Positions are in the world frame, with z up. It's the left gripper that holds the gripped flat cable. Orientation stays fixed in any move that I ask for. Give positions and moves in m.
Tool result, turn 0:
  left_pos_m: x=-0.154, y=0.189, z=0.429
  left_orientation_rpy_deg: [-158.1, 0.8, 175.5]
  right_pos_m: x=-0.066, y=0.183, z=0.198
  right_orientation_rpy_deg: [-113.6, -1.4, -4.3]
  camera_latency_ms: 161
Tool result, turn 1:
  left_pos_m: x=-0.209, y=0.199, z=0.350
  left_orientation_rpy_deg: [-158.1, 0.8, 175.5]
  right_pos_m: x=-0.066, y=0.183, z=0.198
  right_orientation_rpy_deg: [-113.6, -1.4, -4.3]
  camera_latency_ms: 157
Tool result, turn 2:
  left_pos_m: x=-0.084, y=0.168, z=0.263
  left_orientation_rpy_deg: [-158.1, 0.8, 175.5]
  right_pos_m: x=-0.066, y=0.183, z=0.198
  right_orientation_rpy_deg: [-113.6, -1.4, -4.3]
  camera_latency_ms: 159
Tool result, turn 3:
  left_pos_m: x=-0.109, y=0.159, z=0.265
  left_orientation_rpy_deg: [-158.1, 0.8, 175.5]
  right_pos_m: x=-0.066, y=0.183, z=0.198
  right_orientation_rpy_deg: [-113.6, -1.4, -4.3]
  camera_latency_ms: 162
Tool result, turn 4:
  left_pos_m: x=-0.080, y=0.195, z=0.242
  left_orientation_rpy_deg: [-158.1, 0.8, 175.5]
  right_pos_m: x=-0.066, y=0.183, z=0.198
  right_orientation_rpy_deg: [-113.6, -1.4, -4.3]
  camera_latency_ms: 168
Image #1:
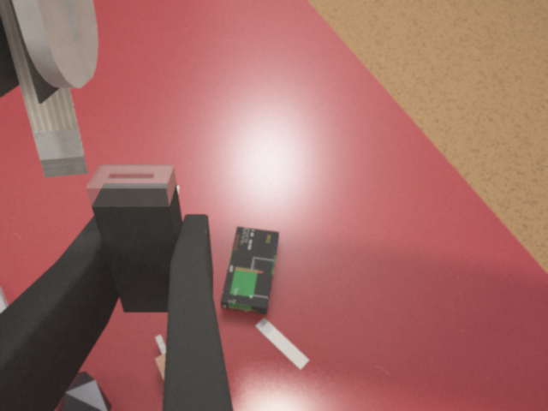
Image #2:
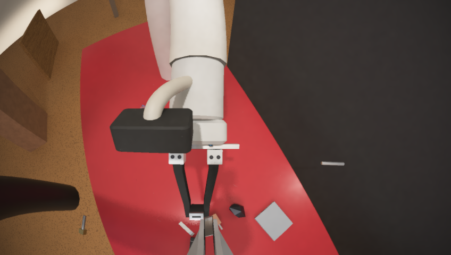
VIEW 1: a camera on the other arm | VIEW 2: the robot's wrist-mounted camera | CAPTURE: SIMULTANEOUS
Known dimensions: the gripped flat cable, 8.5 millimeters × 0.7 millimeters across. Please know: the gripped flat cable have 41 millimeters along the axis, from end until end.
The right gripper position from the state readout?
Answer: x=-0.066, y=0.183, z=0.198

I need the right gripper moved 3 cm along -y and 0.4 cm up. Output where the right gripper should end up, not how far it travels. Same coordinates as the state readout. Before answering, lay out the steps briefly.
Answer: Now at x=-0.066, y=0.183, z=0.198
Move by x=0.000, y=-0.030, z=0.004
x: -0.066 + 0.000 = -0.066
y: 0.183 - 0.030 = 0.153
z: 0.198 + 0.004 = 0.202
Final answer: x=-0.066, y=0.153, z=0.202

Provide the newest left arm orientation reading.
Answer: [-158.1, 0.8, 175.5]
